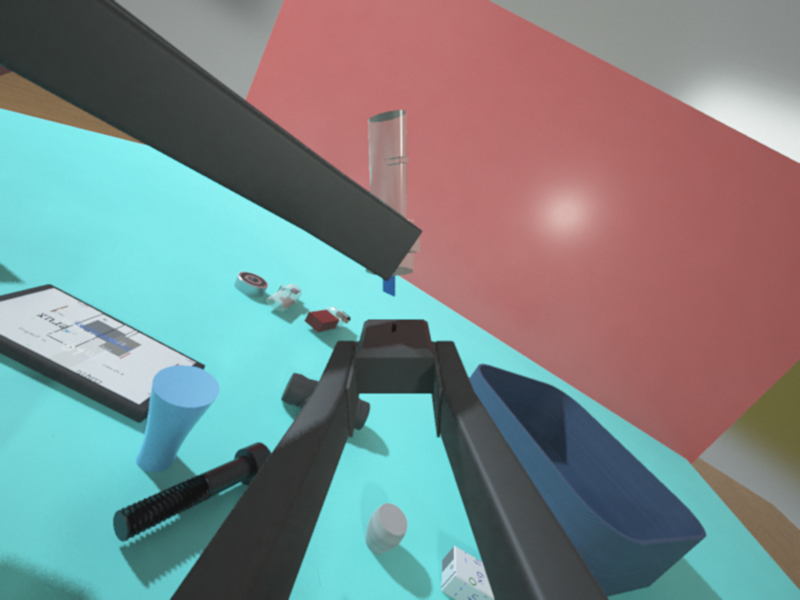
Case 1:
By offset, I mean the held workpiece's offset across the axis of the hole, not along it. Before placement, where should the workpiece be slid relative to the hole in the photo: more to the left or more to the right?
It should be slid more to the right.
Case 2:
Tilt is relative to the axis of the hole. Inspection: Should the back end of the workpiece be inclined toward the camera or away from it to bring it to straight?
The back end should be inclined 2° toward the camera.
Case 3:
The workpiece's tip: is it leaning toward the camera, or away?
toward
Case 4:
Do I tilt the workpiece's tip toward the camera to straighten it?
No.
